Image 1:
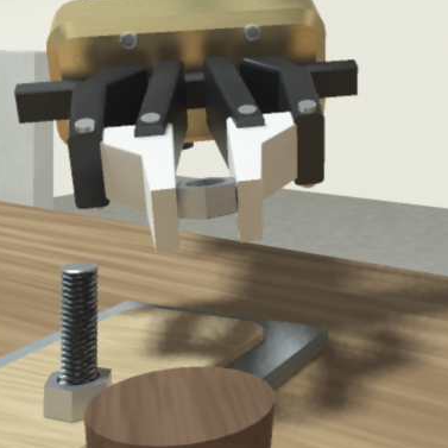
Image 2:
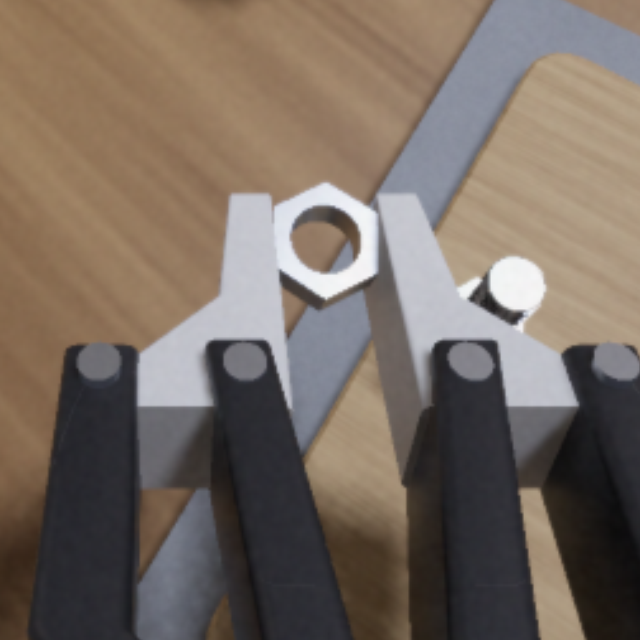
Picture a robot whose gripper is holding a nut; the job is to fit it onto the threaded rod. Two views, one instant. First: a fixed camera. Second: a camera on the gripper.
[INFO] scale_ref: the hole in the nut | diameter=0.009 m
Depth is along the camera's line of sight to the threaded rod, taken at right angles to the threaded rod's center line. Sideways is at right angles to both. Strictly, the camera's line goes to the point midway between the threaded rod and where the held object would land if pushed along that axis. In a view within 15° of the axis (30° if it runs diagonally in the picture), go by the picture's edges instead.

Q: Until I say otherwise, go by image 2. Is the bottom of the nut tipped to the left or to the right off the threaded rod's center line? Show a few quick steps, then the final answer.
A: Bottom at [318, 254]
10 mm back along its center line: [329, 230]
If it were straight, that would be at [323, 230]
The difference has a component of 5.4 px to the right
At about 8.46 px/mm, that's 5.4 / 8.46 = 0.6 mm
Its upper end leans asin(0.6 / 10) = 3° that way, so its bottom points to the left
Answer: Left
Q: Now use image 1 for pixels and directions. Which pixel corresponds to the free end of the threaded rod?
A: [79, 266]
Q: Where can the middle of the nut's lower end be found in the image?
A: [208, 212]
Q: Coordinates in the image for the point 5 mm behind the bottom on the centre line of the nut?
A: [206, 190]
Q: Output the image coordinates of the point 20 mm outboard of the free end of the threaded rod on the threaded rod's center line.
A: [80, 174]
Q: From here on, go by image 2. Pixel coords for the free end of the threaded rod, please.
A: [516, 283]
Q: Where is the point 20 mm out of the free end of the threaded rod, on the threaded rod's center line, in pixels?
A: [555, 239]
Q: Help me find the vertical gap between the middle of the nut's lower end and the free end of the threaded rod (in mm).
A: 10.9 mm
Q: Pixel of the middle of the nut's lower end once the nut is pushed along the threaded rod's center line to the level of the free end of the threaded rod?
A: [314, 277]
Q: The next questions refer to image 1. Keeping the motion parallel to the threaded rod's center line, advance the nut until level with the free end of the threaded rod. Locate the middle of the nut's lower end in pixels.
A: [207, 261]
